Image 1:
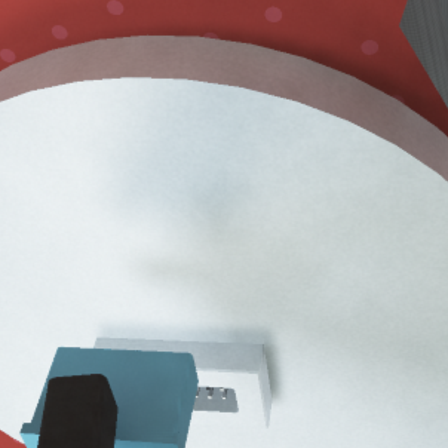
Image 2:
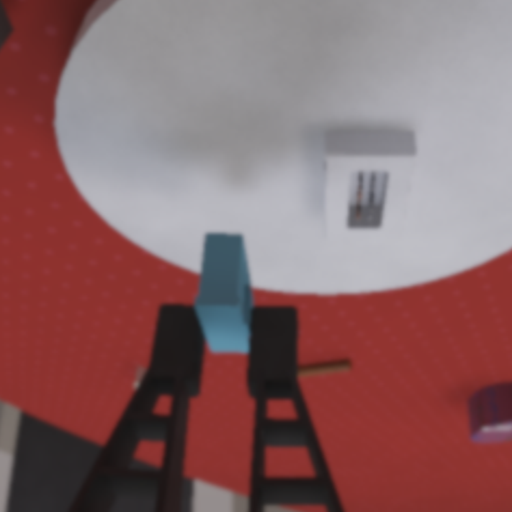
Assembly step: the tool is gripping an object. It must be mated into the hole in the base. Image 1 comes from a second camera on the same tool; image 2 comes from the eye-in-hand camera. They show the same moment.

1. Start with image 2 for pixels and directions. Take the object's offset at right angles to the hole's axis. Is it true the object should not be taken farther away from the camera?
Yes
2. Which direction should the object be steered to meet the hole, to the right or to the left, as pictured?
It should be steered to the right.
